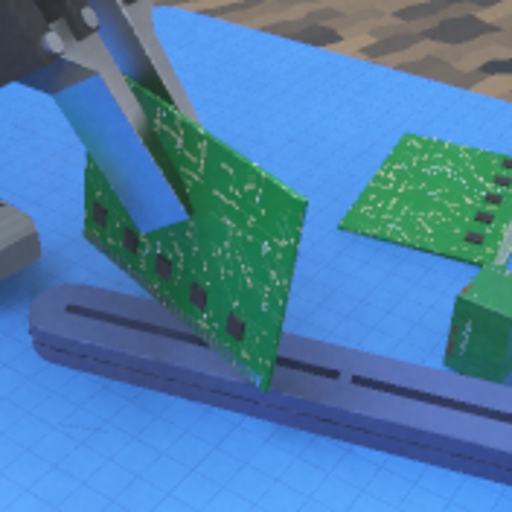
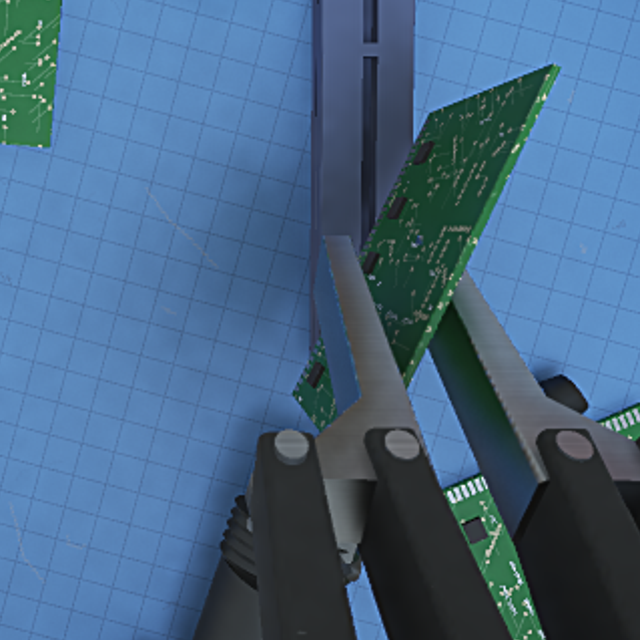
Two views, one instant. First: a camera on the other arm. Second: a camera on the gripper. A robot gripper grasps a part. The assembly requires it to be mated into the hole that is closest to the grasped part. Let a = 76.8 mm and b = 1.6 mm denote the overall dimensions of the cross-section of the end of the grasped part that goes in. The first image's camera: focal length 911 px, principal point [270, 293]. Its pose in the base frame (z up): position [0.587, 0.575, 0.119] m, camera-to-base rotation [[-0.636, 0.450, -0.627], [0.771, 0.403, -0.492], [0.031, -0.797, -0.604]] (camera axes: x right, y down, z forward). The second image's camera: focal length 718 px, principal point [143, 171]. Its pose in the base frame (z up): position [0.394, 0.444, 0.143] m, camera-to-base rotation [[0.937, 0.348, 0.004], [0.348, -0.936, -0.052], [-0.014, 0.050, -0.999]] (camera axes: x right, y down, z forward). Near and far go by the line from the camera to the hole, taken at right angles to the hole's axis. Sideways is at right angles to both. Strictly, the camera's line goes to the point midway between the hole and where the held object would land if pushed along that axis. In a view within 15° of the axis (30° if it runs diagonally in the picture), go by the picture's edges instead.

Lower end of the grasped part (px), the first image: [169, 308]
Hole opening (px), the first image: [197, 340]
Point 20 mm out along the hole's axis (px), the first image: [196, 280]
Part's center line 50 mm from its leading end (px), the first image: [185, 146]
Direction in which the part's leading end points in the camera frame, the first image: [-0.15, 0.77, 0.62]
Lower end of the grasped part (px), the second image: [363, 253]
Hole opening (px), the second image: [368, 213]
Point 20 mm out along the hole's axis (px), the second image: [394, 222]
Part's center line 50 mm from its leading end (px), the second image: [443, 266]
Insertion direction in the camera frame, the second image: [0.01, -0.05, 1.00]
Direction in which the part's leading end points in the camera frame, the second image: [0.02, 0.07, 1.00]
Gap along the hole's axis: 6 mm
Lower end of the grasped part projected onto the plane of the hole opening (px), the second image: [356, 249]
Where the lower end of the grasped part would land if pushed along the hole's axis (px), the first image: [170, 326]
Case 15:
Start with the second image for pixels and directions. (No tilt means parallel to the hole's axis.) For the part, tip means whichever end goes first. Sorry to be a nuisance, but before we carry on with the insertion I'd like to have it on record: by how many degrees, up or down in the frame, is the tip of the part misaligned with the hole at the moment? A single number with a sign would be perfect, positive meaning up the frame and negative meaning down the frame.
-5.9°
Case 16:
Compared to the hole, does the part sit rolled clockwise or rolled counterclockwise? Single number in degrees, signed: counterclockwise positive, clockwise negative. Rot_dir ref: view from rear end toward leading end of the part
-27.1
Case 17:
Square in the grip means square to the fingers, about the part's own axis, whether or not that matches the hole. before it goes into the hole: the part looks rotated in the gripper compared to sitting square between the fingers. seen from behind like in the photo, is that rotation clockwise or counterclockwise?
clockwise
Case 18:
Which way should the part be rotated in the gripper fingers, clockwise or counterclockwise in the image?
Counterclockwise
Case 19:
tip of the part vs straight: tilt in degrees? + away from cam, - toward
+3.4°
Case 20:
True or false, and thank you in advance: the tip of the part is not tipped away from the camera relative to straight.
False
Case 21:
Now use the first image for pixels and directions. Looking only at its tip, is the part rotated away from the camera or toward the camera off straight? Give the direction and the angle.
Away from the camera, 2.3°
